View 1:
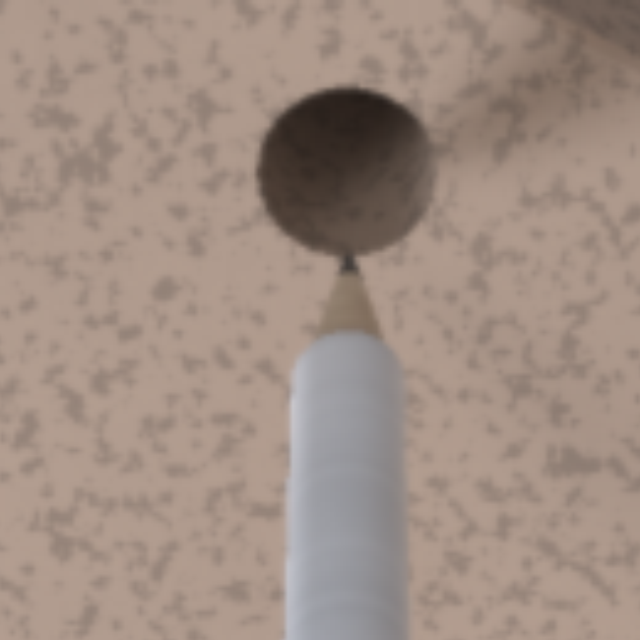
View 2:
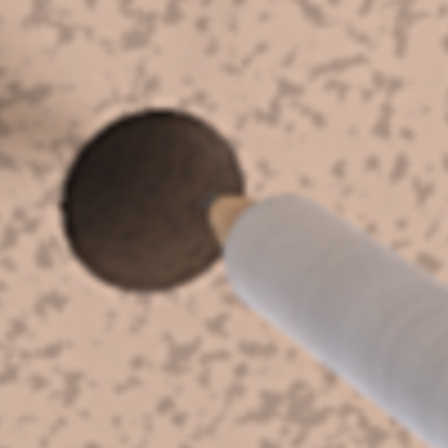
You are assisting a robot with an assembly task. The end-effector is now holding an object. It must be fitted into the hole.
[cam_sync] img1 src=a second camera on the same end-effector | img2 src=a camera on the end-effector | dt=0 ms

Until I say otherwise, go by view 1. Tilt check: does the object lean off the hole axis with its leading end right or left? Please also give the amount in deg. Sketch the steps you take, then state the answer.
Leading end at [349, 257]
30 mm back along its center line: [347, 538]
If it were straight, that would be at [350, 538]
The difference has a component of 2.1 px left
At about 17.24 px/mm, that's 2.1 / 17.24 = 0.1 mm
Its tail end leans asin(0.1 / 30) = 0° that way
Final answer: 0°

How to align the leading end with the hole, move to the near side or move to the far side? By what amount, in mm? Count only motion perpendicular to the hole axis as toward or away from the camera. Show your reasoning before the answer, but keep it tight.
View 1: leading end at [349, 257], hole at [347, 174]
View 2: leading end at [209, 201], hole at [153, 201]
Let g be the gap along the axis, d the offset away from view 1's camera, and s the offset to the right in view 1
s ≈ 0.1 mm
In view 1 it looks 5.1 mm out along the axis: 0.48 g + 0.88 d = 5.1
In view 2 it looks -2.0 mm across the axis (down is positive): -0.97 d - 0.26 s = -2.0
Solving: g = 6.9 mm, d = 2.0 mm
Final answer: 2.0 mm to the near side

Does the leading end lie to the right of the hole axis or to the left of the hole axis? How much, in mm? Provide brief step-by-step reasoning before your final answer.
Leading end at [349, 257], hole at [347, 174]
Gap along the axis ≈ 6.8 mm
Pushed straight in, it lands at [349, 202]
Its miss has a component of 2.2 px right
Scale that way ≈ 14.9 px/mm
Offset = 2.2 / 14.9 = 0.1 mm
Final answer: 0.1 mm right

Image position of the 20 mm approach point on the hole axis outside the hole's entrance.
[347, 343]

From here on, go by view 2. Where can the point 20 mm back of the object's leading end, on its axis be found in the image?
[315, 276]

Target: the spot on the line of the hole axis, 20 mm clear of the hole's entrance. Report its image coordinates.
[250, 272]

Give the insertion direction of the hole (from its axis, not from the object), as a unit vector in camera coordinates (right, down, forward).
[-0.46, -0.12, 0.88]

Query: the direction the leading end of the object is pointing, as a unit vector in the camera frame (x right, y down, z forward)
[-0.46, -0.13, 0.88]

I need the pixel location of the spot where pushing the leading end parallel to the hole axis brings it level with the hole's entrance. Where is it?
[178, 179]

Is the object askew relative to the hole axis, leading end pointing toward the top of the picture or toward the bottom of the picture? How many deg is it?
0°

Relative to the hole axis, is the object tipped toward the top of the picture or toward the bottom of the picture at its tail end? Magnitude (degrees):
0°
